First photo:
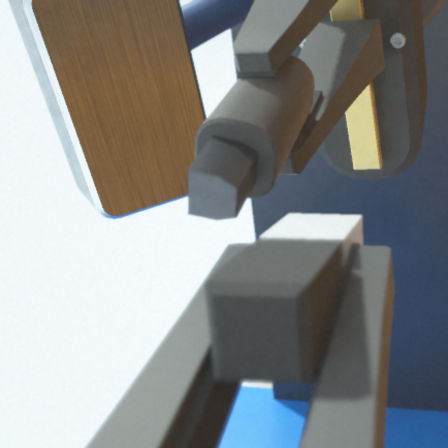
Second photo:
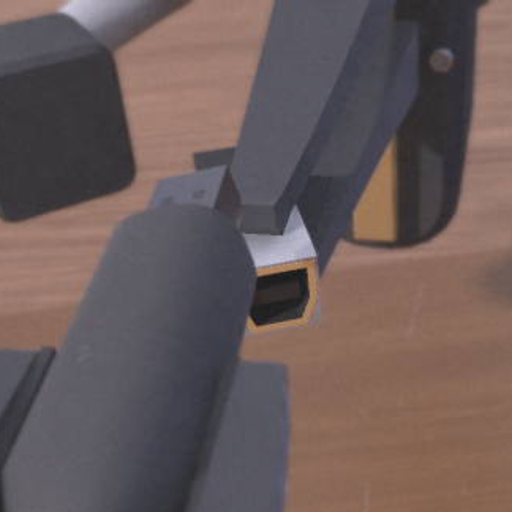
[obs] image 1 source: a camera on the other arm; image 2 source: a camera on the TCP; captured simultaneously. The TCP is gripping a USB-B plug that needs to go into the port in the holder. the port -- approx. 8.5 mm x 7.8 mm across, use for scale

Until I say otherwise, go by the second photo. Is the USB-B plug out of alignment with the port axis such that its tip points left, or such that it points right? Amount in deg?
right, 18°

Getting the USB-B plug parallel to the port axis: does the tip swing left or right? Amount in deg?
left, 18°

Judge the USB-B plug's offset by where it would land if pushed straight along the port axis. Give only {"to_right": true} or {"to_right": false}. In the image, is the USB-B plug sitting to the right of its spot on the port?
{"to_right": false}

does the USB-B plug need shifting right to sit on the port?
yes

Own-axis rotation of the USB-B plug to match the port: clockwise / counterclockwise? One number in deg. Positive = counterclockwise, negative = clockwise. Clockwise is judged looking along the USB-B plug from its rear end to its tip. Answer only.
-13

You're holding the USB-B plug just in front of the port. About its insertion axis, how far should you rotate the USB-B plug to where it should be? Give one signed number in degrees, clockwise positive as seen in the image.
+13°

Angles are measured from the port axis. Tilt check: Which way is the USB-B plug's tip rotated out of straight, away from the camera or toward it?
The tip is rotated 5° away from the camera.

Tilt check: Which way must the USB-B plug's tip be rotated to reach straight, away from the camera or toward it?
The tip must be rotated 5° toward the camera.

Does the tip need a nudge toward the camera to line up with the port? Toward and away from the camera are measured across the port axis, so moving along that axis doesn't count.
no

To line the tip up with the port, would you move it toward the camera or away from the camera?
away
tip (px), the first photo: (212, 198)
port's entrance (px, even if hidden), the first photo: (327, 252)
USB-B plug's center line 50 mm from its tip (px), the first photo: (286, 78)
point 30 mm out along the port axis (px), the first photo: (363, 207)
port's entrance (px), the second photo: (276, 298)
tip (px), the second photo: (205, 199)
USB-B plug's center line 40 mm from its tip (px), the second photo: (117, 455)
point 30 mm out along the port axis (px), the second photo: (334, 465)
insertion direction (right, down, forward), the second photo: [-0.29, -0.66, 0.70]
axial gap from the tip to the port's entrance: 3.0 mm
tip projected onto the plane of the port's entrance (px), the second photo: (201, 185)
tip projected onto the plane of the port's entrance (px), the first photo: (204, 202)

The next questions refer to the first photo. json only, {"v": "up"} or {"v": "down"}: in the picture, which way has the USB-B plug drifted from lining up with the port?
{"v": "up"}

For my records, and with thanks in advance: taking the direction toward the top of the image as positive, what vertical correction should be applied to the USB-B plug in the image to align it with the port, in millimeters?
-7.2 mm

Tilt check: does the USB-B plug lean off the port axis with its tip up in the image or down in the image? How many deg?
down, 19°
